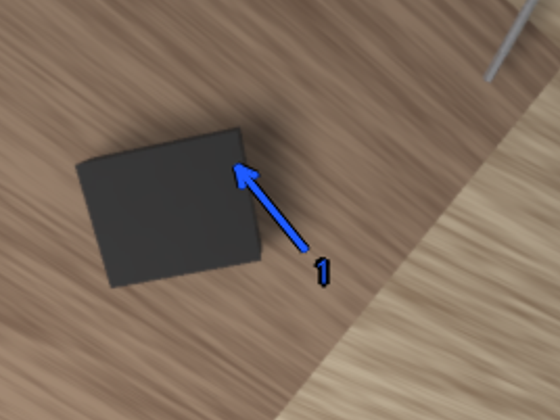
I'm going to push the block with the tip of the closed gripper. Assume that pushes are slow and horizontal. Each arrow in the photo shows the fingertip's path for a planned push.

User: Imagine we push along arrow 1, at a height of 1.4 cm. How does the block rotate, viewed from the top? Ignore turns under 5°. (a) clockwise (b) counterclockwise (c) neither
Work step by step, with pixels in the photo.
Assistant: The push goes from (304, 248) to (238, 167).
In the photo, it goes mostly up.
The center of mass is at (174, 208).
The push's line passes right of the center of mass.
Pushing up, right of the center of mass, turns it counterclockwise.
Answer: b
